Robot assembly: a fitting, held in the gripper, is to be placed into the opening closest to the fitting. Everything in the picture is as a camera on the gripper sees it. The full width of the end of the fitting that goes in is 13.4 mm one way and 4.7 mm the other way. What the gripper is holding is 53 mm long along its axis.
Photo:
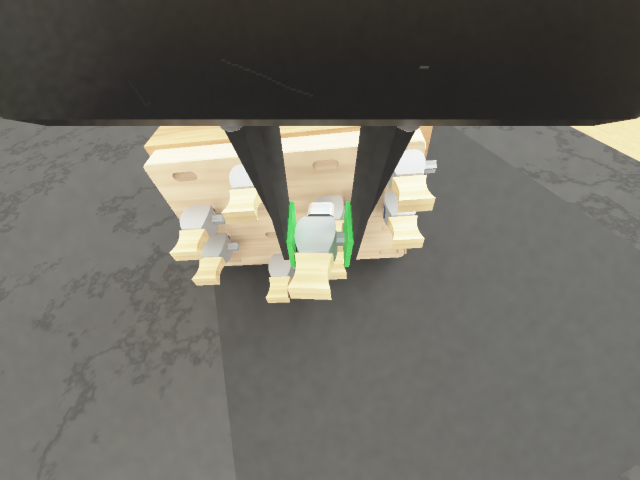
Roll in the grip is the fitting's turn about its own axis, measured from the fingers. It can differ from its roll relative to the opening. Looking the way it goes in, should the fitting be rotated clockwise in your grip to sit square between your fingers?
Yes
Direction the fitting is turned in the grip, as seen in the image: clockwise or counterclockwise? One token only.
counterclockwise
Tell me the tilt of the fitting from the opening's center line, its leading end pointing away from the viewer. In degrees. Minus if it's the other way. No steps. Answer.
1
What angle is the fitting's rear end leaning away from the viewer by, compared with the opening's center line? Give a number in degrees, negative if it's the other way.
-1
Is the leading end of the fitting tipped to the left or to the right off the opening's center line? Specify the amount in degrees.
right, 4°
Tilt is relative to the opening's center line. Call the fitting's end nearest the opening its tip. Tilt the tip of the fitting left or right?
Left
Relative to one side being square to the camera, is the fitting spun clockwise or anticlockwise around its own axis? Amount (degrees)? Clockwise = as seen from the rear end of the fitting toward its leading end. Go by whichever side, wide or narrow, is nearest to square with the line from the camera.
anticlockwise, 11°
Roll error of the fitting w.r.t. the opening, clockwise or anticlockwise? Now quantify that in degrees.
clockwise, 1°
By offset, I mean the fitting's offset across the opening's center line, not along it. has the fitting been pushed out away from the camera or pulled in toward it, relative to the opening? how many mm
pushed out away from the camera, 4.5 mm
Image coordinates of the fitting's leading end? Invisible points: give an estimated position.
[321, 205]
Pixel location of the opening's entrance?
[325, 164]
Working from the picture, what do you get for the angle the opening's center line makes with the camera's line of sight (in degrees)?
34°
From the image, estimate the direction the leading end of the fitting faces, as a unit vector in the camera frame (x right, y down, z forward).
[0.09, -0.74, 0.67]
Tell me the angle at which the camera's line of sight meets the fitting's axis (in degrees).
41°
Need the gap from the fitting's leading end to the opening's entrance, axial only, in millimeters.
29.9 mm
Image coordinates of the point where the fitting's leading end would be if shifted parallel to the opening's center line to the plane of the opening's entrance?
[322, 171]
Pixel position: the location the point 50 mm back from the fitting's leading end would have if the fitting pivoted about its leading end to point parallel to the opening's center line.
[320, 288]
